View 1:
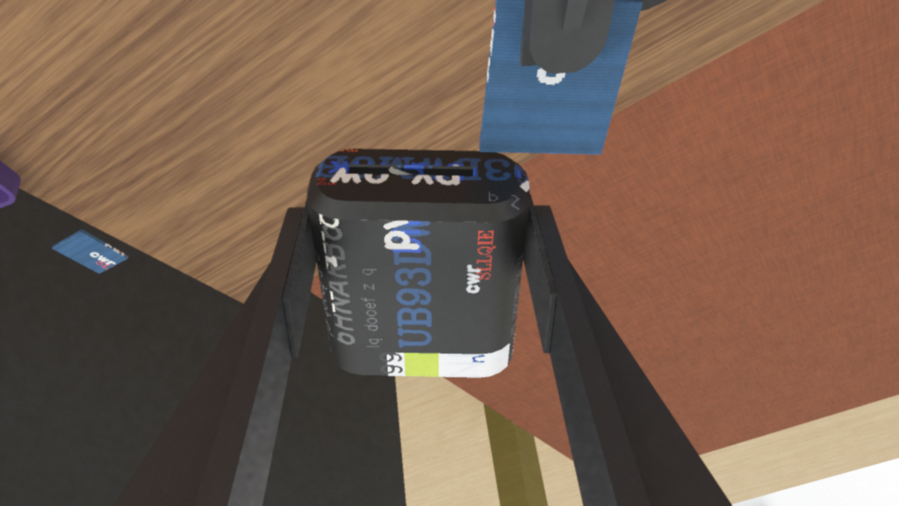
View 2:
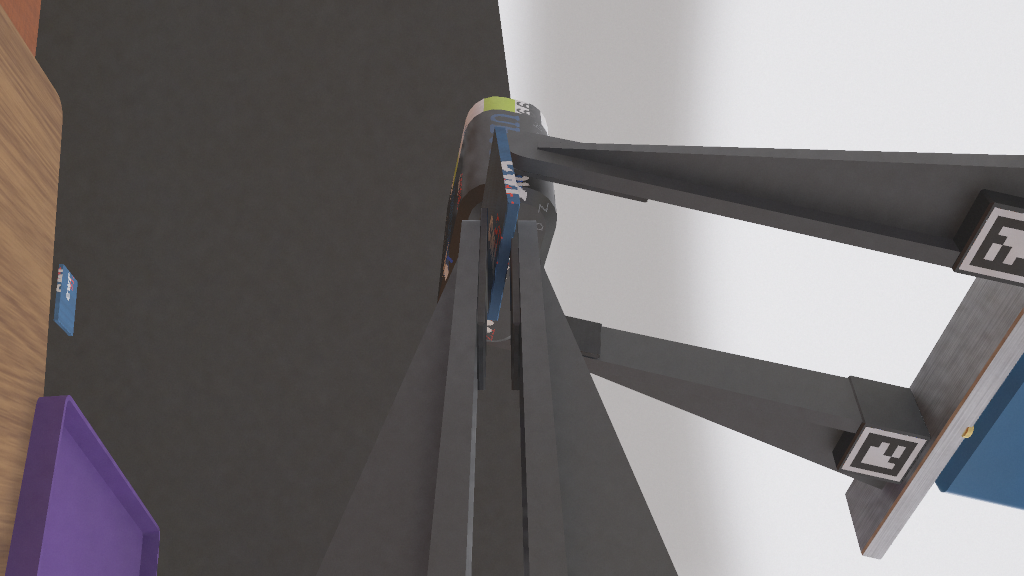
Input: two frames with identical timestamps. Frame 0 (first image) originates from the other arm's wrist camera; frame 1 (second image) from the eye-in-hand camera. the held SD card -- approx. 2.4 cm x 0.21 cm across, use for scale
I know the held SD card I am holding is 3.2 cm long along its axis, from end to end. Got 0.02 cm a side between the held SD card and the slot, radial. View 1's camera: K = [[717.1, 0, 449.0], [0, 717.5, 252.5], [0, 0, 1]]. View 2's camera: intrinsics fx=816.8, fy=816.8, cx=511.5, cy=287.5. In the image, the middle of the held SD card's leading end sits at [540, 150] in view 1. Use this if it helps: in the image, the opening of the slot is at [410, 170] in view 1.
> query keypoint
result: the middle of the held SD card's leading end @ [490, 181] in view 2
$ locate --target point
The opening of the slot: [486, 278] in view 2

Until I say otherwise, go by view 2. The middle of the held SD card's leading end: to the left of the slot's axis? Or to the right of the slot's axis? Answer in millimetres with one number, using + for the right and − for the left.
0.5
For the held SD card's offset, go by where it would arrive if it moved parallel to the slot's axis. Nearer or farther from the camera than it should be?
nearer
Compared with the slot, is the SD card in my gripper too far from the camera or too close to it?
It's too close to the camera.
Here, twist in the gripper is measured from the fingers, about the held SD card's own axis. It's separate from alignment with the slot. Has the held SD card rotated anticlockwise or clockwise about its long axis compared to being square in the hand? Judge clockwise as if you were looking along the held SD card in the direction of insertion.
clockwise
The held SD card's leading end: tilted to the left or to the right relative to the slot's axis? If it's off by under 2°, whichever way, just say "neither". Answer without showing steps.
left
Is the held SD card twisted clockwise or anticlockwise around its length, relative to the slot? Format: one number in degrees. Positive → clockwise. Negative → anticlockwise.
-3.4
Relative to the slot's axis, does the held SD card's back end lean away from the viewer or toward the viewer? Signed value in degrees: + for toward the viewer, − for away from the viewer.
2.2
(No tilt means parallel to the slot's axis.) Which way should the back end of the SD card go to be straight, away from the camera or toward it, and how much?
Away from the camera, 2.2 degrees.
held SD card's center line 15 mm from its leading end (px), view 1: [552, 85]
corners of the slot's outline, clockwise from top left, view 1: [348, 165], [473, 167], [473, 175], [347, 172]
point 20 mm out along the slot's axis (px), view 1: [407, 77]
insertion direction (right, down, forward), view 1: [-0.01, 0.73, 0.68]
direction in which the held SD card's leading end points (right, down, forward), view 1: [-0.06, 0.68, 0.73]
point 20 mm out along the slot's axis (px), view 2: [484, 334]
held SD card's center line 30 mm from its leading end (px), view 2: [501, 258]
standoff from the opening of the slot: 2.1 mm
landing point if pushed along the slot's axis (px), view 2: [490, 176]
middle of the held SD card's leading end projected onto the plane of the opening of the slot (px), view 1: [539, 159]
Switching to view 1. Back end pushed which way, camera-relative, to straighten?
Away from the camera.
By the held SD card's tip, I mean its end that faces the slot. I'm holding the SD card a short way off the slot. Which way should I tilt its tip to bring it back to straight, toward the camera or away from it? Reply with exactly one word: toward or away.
toward
